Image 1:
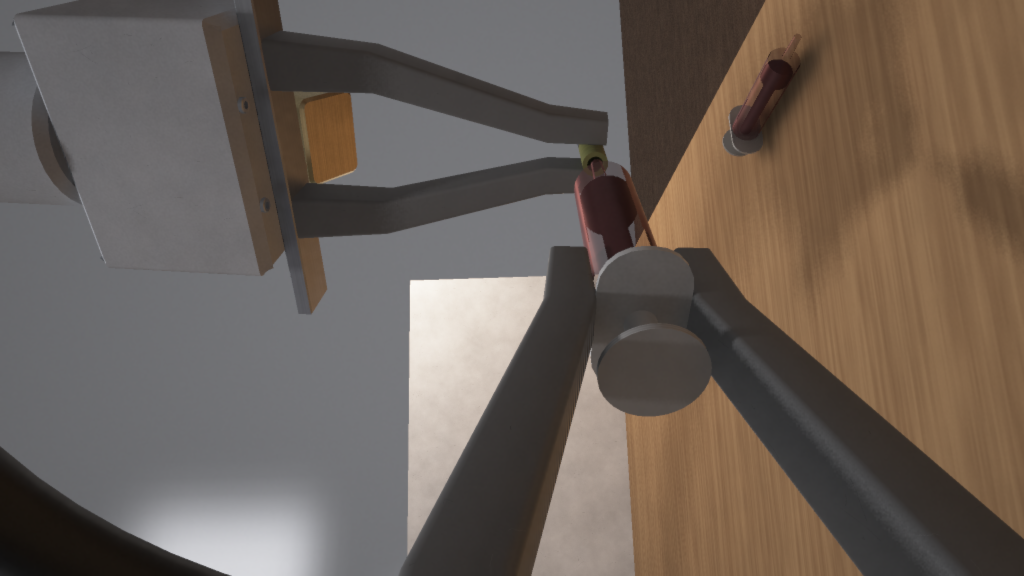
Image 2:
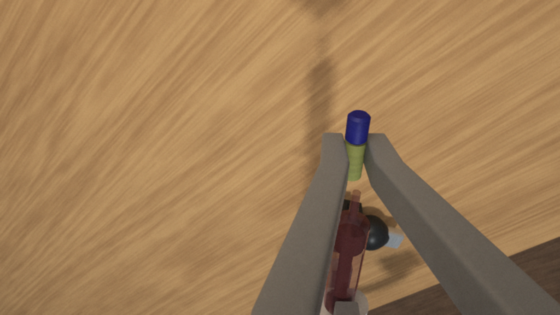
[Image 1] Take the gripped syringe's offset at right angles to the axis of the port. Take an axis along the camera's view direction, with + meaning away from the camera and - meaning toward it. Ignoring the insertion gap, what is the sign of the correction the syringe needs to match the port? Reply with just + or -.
+
